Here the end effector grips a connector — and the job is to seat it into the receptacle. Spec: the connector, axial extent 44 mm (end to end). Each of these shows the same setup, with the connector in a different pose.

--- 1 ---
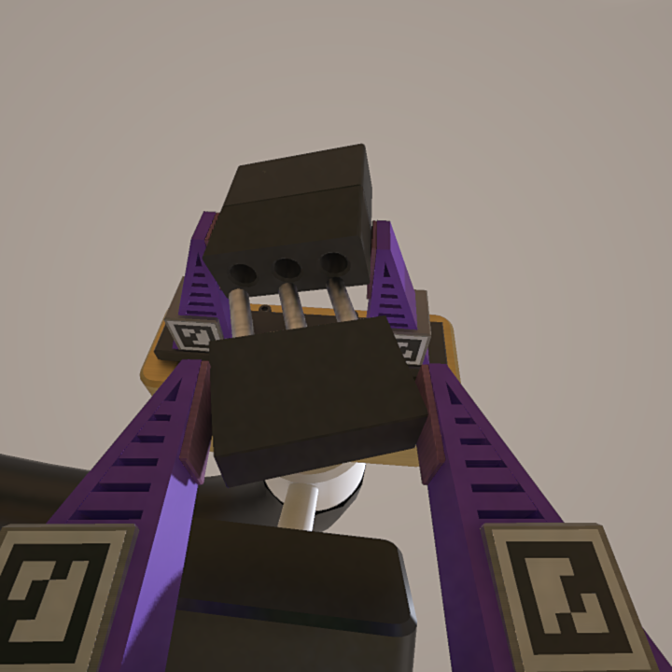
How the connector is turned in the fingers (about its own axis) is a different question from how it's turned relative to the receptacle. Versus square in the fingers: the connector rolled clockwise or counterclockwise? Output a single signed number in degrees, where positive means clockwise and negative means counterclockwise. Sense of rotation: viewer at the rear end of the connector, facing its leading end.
0
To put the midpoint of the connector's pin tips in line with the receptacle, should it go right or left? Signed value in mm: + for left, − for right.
+1.1
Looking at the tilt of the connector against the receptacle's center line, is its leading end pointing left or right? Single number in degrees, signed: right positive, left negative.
-16

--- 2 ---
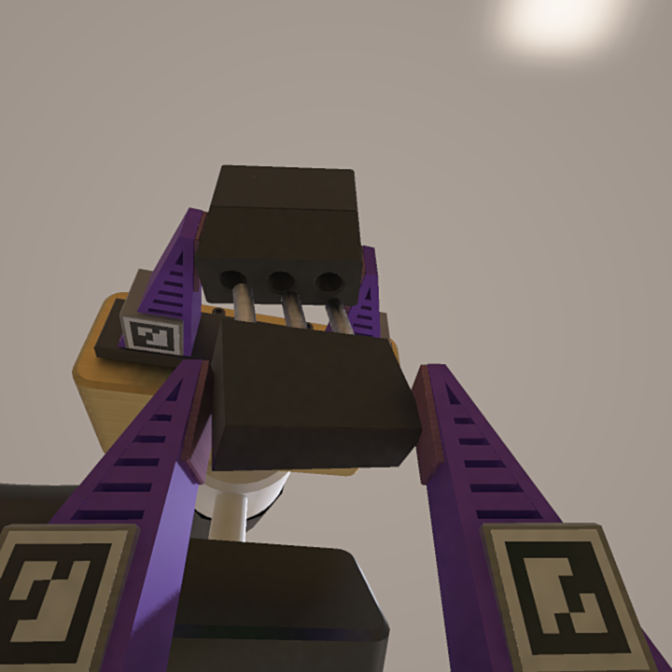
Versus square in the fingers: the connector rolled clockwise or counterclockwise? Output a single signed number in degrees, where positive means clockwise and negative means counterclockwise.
+18
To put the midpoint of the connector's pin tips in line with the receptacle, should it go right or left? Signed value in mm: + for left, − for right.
+2.6
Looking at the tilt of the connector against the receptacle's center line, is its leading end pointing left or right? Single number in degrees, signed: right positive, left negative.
-10

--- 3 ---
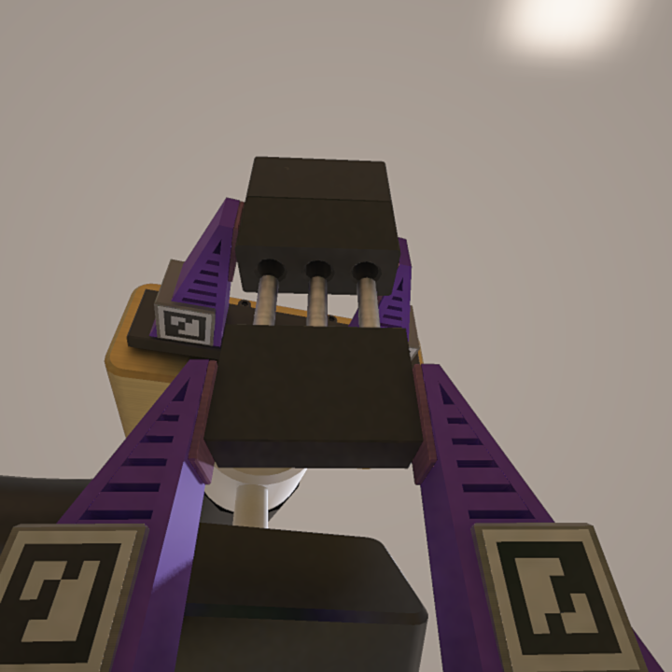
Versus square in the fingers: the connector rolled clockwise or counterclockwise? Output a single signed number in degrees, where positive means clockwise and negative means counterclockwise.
0
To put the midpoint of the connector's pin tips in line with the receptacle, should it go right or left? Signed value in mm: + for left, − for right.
0.0
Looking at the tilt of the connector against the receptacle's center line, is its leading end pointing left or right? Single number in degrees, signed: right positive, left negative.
0

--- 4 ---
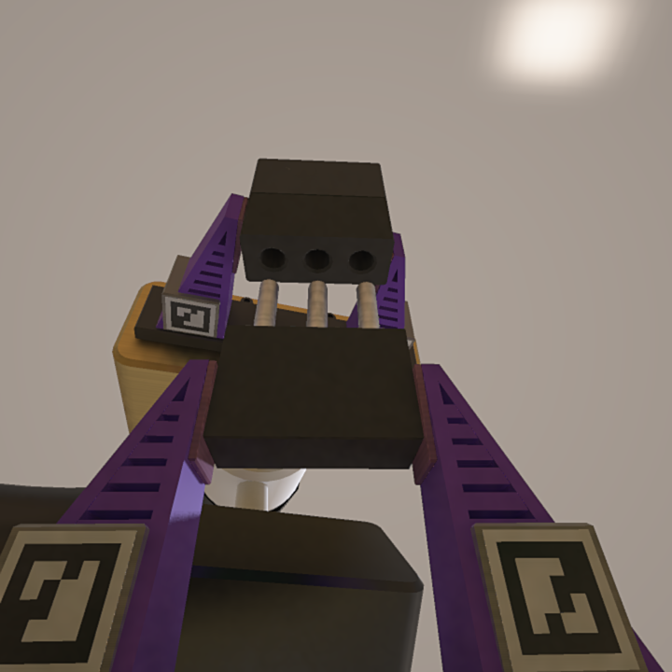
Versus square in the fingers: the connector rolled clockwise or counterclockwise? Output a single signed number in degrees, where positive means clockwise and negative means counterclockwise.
0
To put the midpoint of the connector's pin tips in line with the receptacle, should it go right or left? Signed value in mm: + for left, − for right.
+0.3
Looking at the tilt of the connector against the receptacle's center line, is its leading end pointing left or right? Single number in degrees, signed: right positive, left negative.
0

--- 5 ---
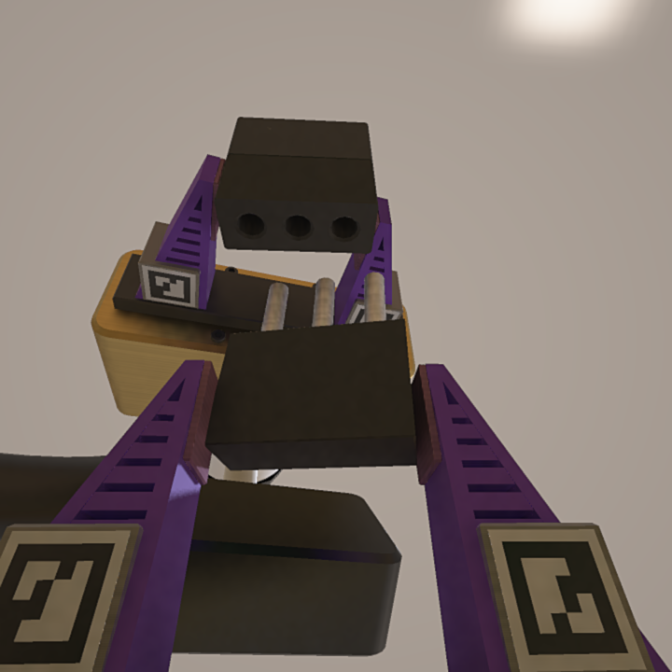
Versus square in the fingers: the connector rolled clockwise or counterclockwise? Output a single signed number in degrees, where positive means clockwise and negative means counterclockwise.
-13
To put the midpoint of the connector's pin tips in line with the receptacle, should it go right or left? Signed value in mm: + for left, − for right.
+7.5
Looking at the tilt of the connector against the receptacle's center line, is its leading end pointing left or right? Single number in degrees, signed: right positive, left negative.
+3

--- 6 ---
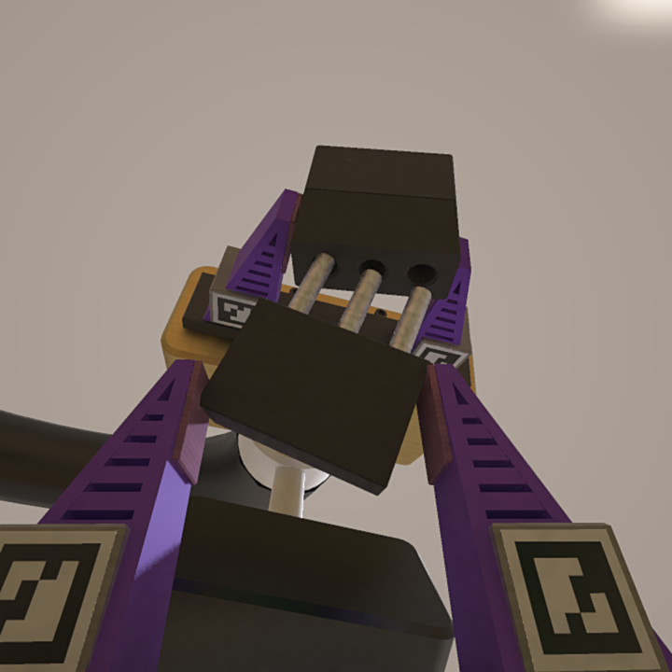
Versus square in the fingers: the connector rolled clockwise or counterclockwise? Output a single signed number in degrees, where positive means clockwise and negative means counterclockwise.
-2
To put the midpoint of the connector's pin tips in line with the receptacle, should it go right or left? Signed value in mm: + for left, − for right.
+0.2
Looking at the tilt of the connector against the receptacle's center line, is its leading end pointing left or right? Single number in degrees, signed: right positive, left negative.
+16
